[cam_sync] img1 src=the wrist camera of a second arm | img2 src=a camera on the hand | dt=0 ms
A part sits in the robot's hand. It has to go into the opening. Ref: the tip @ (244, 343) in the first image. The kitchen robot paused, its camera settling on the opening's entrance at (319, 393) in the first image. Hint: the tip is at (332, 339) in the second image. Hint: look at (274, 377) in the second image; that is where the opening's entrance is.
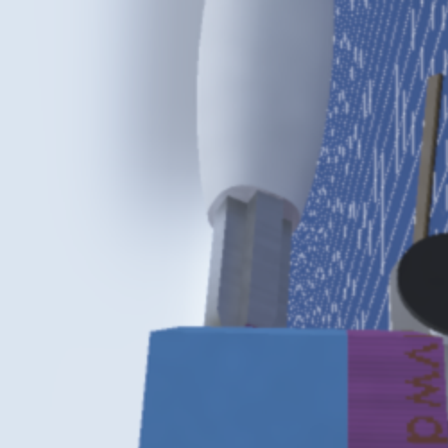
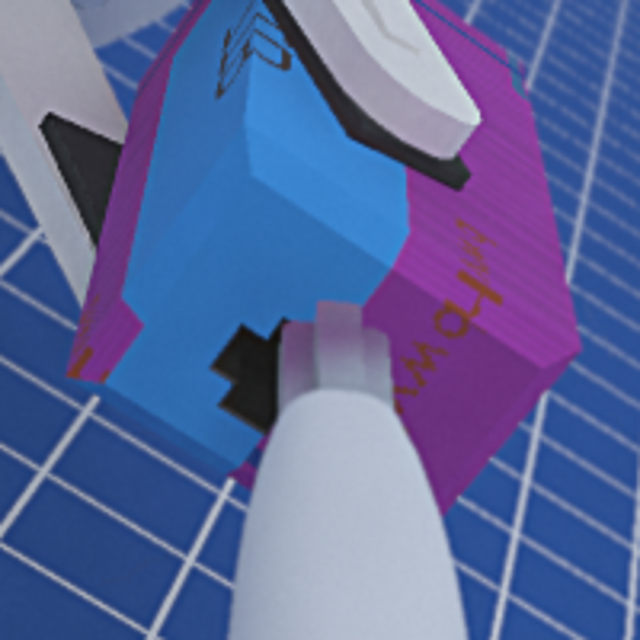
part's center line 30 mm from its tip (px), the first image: (264, 81)
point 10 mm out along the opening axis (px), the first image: (320, 288)
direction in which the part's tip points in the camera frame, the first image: [-0.03, 0.83, -0.56]
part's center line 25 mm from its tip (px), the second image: (340, 573)
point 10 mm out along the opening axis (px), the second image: (269, 453)
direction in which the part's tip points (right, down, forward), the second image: [-0.03, -0.57, 0.82]
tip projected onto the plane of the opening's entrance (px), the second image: (333, 306)
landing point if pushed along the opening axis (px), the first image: (241, 394)
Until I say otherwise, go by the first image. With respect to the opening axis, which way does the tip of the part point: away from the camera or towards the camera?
towards
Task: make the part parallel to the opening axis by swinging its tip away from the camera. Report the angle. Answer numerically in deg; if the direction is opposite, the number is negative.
+2
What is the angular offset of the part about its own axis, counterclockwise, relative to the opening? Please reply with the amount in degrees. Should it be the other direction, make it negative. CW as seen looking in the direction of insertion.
+28
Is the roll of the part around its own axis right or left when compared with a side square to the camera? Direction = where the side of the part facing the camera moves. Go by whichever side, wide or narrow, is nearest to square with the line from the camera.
right
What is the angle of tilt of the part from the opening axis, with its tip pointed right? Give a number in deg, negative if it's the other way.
-1
